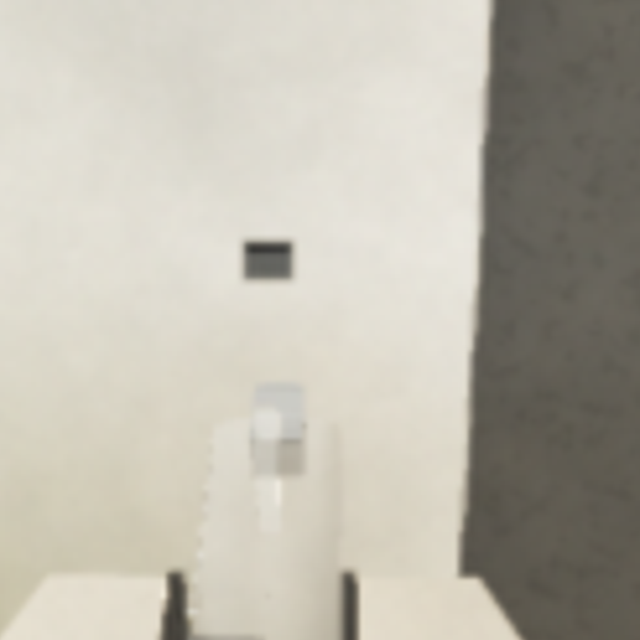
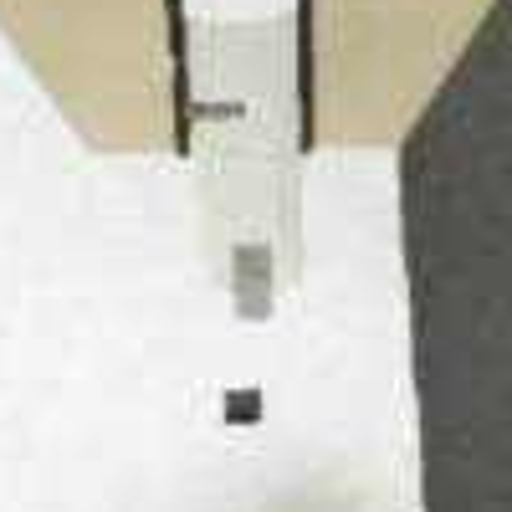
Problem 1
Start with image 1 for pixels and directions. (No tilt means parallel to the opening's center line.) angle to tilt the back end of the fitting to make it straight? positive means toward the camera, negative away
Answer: -3°

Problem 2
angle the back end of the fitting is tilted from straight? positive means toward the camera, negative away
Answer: +3°

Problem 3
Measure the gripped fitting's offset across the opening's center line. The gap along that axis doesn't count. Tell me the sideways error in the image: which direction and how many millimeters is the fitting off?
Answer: Right, 1 mm
